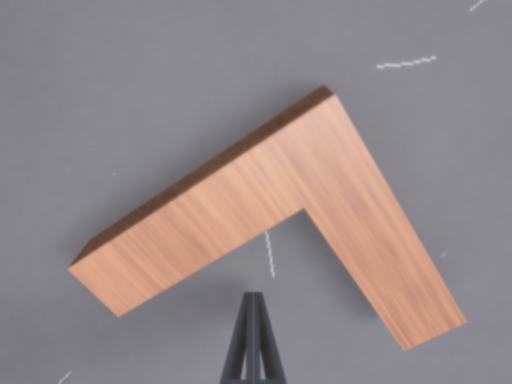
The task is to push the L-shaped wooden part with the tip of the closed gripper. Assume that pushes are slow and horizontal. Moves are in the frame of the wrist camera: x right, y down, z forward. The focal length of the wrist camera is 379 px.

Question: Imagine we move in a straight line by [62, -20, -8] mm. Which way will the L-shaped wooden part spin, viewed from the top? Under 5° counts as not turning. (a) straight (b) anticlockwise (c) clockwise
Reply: b

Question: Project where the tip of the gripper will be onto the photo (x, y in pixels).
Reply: [478, 248]

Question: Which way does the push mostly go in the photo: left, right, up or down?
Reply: right

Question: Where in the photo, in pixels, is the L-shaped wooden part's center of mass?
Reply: [287, 227]

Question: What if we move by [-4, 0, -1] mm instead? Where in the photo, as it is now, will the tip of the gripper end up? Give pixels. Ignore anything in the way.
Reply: [238, 312]

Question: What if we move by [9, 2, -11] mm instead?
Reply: [288, 334]
